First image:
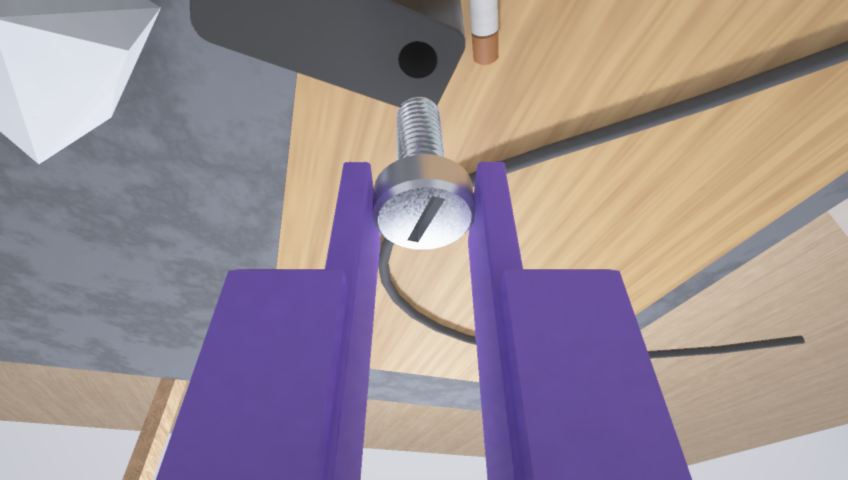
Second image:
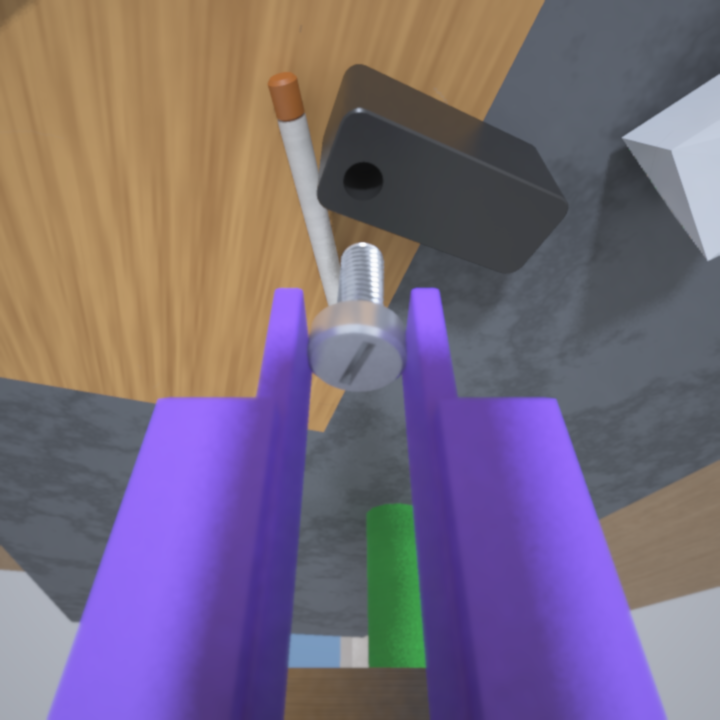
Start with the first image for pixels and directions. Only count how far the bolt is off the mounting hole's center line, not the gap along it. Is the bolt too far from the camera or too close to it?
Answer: Too close to the camera, by 3.5 mm.
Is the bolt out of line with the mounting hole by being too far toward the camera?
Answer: Yes
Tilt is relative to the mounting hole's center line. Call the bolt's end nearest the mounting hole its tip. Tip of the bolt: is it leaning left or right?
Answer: Left.
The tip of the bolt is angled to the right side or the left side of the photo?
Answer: It is angled to the left side.
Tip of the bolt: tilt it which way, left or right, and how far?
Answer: 3° to the right
